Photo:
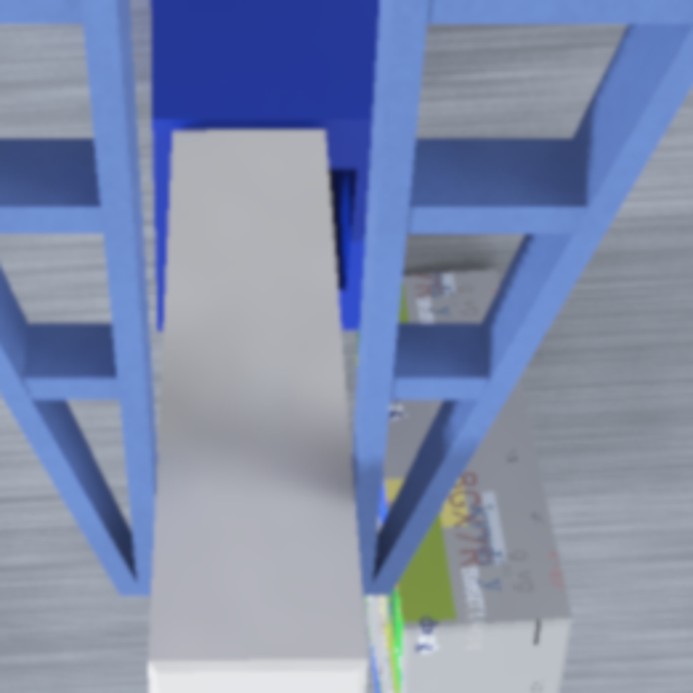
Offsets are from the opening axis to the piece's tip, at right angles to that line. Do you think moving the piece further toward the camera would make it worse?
Yes

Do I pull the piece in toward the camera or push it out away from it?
Push it out away from the camera, 5.7 mm.

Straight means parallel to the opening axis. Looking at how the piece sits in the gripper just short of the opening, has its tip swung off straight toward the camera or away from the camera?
Its tip has swung 5° away from the camera.

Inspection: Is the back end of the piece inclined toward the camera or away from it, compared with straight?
The back end is inclined 5° toward the camera.

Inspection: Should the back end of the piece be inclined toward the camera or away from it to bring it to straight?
The back end should be inclined 5° away from the camera.

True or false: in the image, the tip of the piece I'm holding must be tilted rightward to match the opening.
False

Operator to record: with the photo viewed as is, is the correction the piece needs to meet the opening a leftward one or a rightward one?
Rightward

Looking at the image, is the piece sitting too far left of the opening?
Yes
